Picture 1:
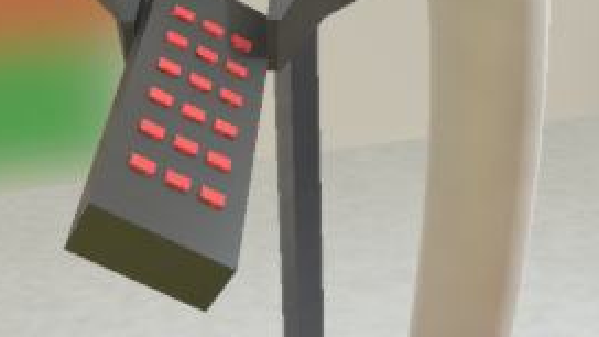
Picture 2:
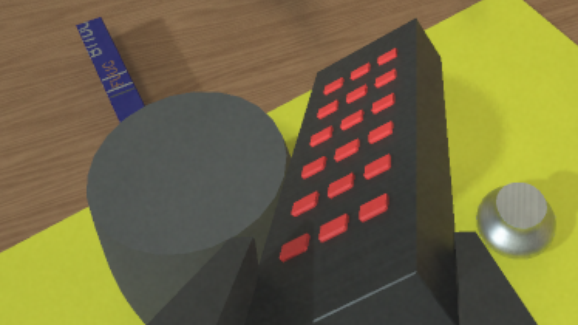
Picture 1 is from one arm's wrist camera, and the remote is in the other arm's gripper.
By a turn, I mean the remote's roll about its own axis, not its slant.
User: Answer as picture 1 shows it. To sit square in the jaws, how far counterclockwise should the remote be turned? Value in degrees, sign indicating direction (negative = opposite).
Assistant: 29
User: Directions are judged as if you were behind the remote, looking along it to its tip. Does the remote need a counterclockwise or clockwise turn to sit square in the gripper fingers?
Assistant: clockwise
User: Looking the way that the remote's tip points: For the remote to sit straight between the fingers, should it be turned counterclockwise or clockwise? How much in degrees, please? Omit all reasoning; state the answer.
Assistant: 29 deg clockwise
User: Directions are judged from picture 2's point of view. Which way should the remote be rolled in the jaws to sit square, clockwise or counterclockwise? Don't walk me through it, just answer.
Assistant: clockwise
